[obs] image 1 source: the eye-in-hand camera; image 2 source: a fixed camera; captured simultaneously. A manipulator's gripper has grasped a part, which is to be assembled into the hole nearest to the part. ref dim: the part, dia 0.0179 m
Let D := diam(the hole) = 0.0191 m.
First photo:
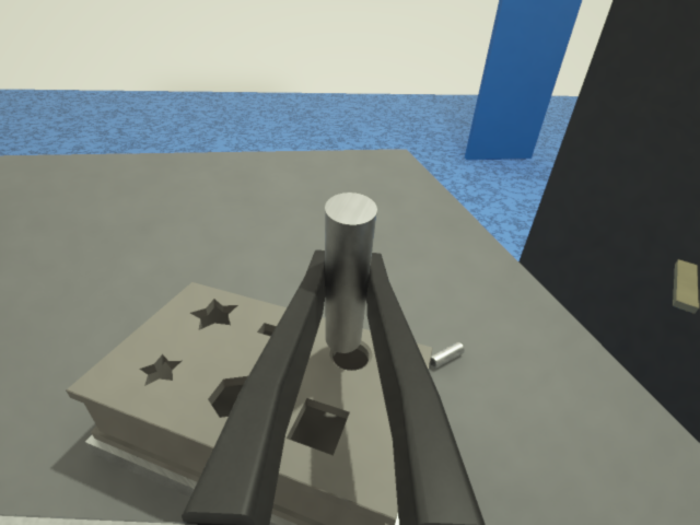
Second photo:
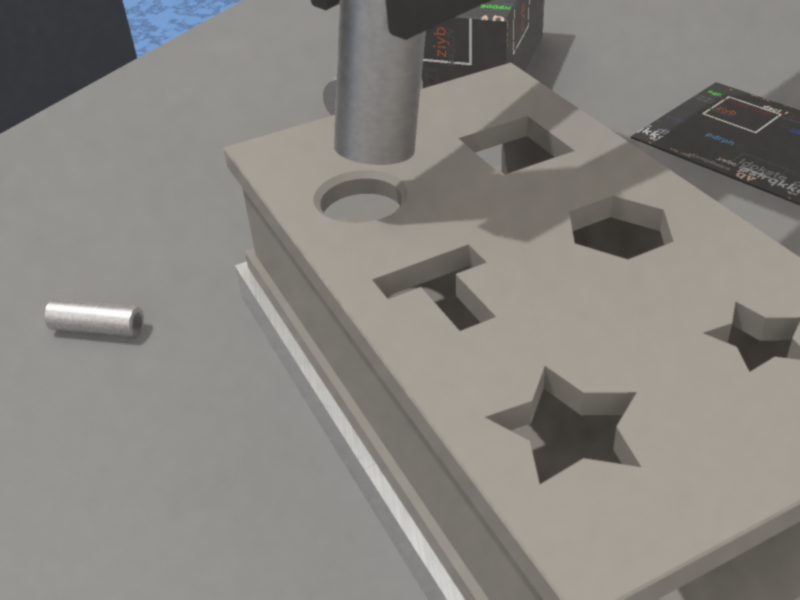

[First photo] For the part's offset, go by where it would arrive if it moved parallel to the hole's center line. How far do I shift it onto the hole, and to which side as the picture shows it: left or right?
4 mm to the right
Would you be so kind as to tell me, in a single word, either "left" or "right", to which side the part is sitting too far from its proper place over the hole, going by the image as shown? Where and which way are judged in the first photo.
left
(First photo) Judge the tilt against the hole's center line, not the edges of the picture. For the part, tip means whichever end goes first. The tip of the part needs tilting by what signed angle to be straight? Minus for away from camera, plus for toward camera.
+11.1°
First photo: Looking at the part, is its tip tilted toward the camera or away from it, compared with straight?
away
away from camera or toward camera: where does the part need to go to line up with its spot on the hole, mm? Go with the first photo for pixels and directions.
away from camera, 2 mm
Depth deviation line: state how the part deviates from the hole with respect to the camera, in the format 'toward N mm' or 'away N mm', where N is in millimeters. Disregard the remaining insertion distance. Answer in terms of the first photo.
toward 2 mm
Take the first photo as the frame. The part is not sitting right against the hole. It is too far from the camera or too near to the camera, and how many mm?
Too near to the camera, by 2 mm.
